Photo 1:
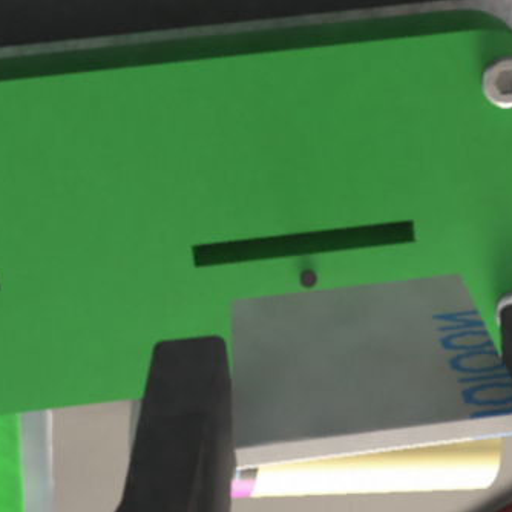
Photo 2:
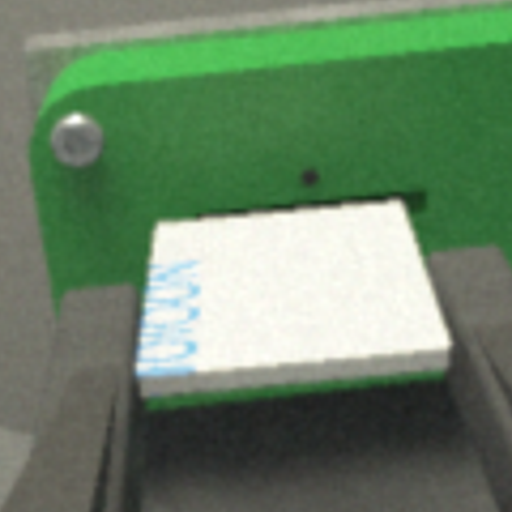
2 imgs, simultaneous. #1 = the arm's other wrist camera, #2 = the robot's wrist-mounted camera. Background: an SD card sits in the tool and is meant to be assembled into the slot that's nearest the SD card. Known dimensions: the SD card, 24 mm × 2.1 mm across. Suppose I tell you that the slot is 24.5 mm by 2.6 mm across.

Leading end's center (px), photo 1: (346, 295)
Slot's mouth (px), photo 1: (304, 243)
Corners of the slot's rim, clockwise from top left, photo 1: (191, 245), (413, 219), (415, 242), (194, 267)
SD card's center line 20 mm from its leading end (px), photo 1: (366, 377)
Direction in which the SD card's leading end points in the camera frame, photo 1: [-0.11, -0.38, 0.92]
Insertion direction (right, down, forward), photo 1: [-0.09, -0.38, 0.92]
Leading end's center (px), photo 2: (280, 223)
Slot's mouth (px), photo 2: (312, 213)
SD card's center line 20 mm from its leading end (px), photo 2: (288, 306)
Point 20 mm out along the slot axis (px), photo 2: (329, 288)
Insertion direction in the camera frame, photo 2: [-0.07, -0.38, 0.92]
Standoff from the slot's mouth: 0.9 cm
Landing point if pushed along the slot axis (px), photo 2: (275, 191)
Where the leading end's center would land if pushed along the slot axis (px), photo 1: (340, 264)
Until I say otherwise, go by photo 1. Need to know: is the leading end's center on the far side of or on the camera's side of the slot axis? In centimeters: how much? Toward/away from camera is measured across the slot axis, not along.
0.3 cm to the far side
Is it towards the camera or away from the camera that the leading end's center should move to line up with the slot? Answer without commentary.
Towards
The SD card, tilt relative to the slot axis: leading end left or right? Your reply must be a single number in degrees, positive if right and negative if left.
-1
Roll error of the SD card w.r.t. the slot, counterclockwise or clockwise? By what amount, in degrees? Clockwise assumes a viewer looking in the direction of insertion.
1° clockwise
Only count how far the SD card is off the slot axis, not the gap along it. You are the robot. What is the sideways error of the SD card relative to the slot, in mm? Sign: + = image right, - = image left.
+4 mm
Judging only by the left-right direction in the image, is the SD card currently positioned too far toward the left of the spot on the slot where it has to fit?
No
